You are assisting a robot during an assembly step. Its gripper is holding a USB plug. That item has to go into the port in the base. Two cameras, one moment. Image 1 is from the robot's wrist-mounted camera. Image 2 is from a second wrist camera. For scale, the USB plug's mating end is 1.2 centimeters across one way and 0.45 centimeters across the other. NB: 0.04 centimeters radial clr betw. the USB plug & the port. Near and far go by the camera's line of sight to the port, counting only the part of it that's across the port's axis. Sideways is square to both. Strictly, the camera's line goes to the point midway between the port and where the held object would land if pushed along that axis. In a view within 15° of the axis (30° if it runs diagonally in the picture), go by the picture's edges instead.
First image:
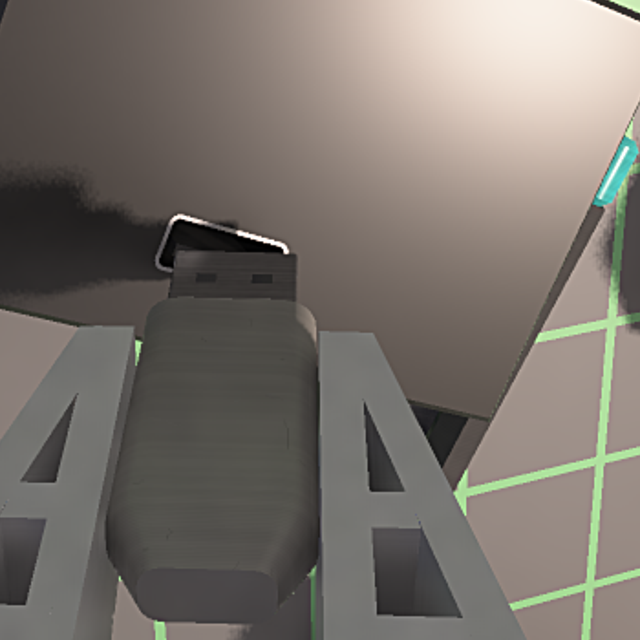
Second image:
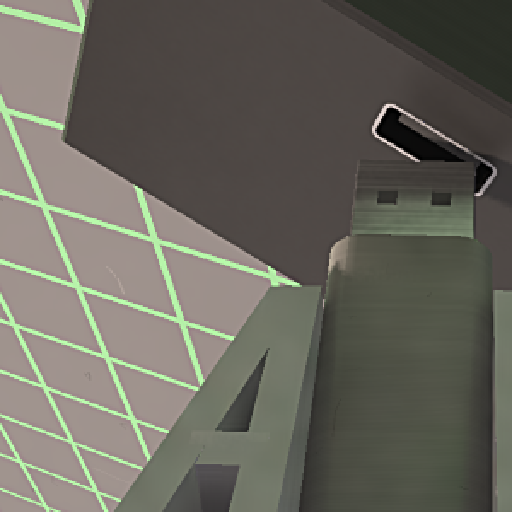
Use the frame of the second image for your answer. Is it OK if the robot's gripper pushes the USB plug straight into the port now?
Not yet. Swing the USB plug's back end 18.1° to the left and 12.2° away from the viewer, pivoting on its leading end. Turn it 23.0° clockwise, as seen from its back end. Then slide it straight in.
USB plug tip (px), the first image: (236, 271)
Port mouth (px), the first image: (222, 256)
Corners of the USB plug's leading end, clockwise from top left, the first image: (175, 249), (297, 252), (296, 292), (176, 289)
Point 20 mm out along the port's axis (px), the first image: (292, 339)
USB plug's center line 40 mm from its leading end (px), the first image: (213, 527)
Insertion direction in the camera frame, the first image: [-0.34, -0.38, 0.86]
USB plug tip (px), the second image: (416, 175)
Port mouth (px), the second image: (433, 150)
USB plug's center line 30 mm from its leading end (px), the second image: (402, 413)
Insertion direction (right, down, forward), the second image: [0.39, -0.70, 0.59]
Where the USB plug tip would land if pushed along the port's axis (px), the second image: (432, 149)
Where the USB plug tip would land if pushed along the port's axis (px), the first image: (223, 256)
